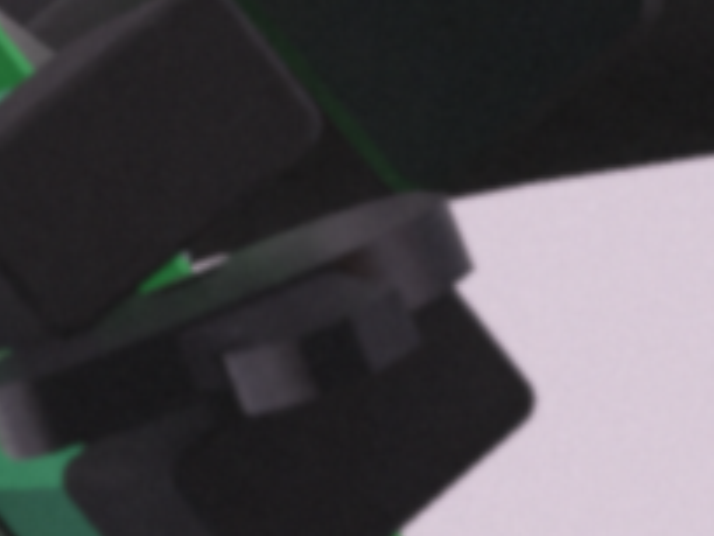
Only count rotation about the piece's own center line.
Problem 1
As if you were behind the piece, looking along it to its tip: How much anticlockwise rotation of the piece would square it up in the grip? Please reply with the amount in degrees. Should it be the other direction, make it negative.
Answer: -16

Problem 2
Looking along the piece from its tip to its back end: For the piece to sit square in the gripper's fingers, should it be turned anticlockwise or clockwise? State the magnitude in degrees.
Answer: anticlockwise, 16°

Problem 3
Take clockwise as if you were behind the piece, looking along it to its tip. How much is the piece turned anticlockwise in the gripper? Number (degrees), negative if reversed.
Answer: 16

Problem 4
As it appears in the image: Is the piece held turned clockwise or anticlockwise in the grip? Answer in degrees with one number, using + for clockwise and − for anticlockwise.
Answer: 16
